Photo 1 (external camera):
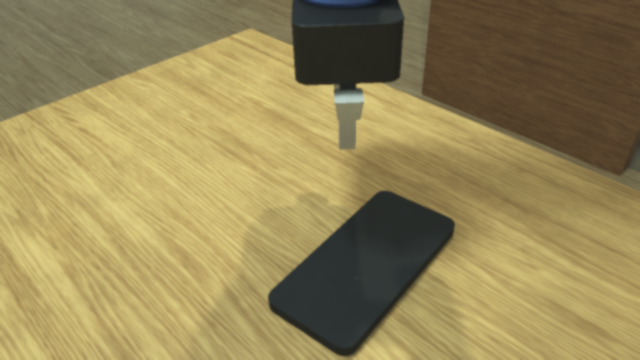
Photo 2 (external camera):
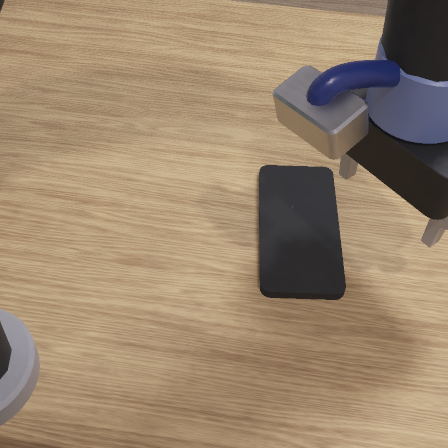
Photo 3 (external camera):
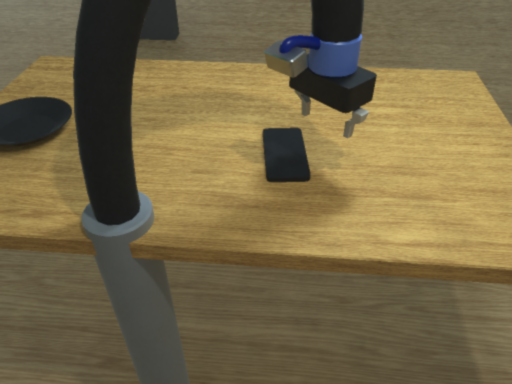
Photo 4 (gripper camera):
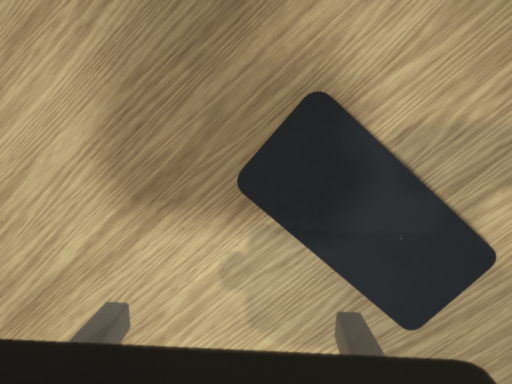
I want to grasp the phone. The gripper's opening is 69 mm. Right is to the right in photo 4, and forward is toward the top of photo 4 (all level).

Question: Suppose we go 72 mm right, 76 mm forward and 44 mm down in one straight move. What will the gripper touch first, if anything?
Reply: Nothing
